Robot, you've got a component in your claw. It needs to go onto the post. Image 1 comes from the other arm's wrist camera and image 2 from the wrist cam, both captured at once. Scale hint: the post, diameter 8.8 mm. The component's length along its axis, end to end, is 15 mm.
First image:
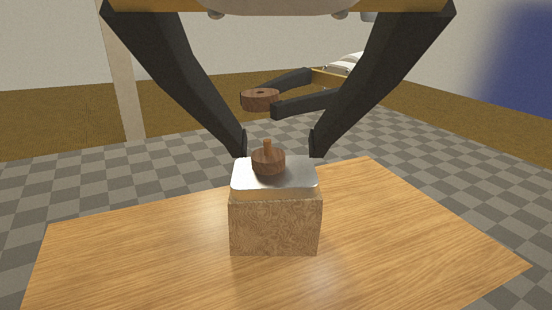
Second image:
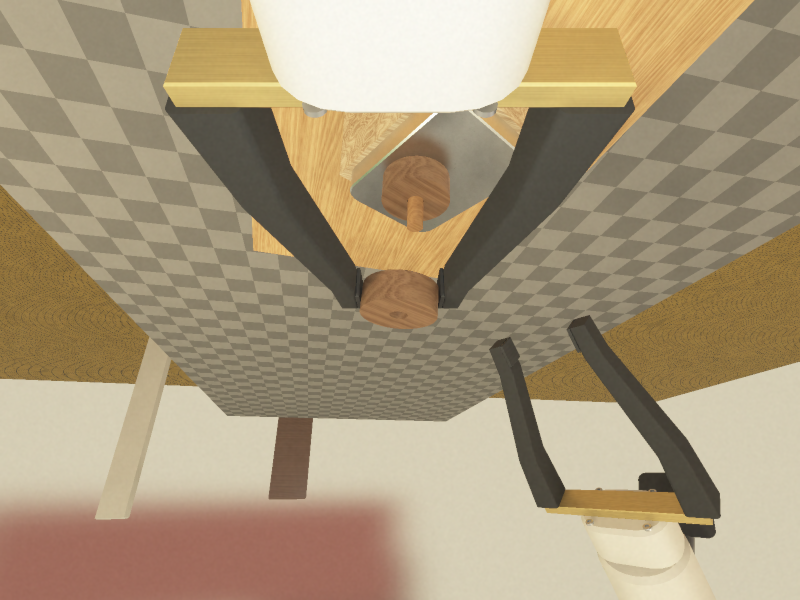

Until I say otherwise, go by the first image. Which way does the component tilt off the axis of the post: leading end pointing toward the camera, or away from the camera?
toward

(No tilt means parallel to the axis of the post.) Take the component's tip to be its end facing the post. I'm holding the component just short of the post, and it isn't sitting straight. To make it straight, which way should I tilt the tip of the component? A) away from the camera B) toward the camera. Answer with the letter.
A

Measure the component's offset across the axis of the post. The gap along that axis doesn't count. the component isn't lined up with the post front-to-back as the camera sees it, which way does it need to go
forward, toward the camera

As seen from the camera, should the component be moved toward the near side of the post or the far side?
near

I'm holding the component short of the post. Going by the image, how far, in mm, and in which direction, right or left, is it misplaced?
5 mm, left

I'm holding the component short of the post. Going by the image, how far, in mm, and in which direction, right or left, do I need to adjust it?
5 mm, right
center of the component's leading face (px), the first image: (261, 106)
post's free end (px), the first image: (267, 140)
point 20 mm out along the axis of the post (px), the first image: (266, 122)
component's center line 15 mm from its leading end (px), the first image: (259, 92)
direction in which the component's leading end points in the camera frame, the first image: [0.05, 0.90, 0.43]
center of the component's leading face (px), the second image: (400, 287)
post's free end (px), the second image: (414, 227)
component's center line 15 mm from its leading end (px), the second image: (398, 314)
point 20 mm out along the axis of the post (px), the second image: (414, 259)
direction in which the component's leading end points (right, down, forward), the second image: [0.08, -0.91, 0.41]
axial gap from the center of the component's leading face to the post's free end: 36 mm
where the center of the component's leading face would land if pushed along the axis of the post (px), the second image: (403, 227)
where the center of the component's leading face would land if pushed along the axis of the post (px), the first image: (262, 138)
